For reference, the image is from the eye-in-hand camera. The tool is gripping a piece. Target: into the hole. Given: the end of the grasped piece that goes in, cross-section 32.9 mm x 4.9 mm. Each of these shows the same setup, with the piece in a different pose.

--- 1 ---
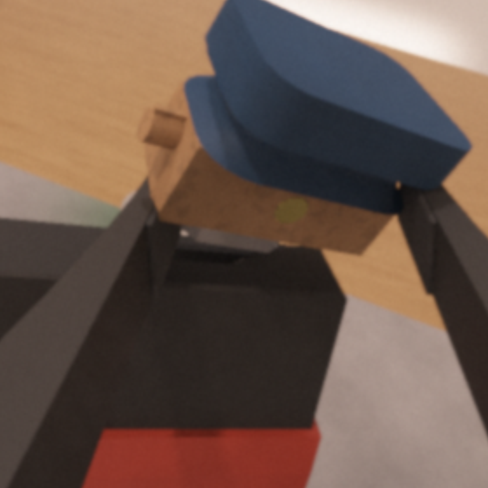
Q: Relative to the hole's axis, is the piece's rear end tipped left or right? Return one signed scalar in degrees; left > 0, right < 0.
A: -18

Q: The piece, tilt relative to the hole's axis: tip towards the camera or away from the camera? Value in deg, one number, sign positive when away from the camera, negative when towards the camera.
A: 12

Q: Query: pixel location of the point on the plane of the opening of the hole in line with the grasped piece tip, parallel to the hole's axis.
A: [228, 254]

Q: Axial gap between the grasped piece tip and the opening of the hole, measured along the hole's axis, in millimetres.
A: 4.2 mm

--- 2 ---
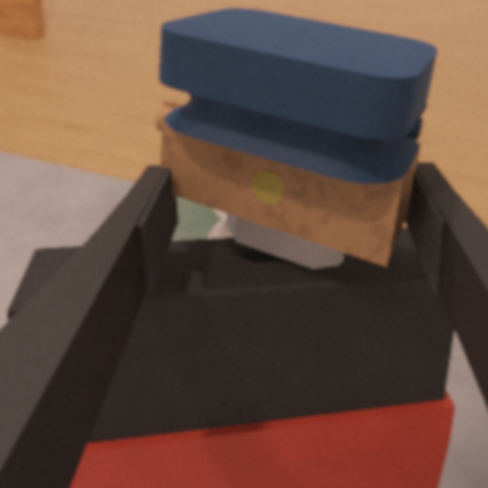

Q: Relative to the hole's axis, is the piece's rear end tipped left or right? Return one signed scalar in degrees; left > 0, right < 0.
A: -4

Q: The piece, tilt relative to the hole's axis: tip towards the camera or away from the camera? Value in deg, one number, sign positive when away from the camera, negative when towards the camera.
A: 1

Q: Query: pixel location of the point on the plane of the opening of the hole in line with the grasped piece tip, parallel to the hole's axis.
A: [277, 256]

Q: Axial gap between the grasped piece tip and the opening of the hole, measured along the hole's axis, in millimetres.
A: 1.9 mm

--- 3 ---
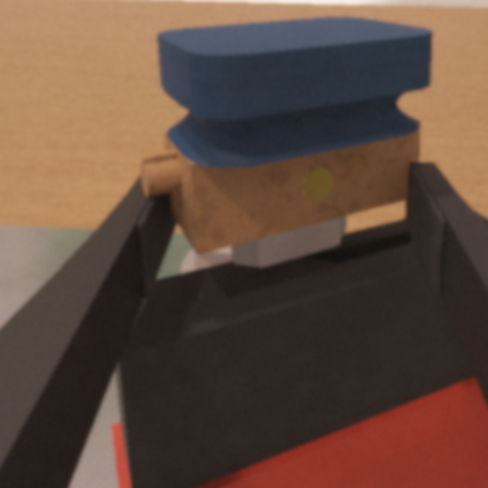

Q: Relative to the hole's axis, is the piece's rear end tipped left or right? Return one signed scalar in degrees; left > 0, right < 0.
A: 0

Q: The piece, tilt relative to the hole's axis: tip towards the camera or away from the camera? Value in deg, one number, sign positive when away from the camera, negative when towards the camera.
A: 0

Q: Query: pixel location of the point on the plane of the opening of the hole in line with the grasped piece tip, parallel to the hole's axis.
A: [296, 261]

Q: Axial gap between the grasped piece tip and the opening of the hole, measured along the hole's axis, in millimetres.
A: 2.7 mm
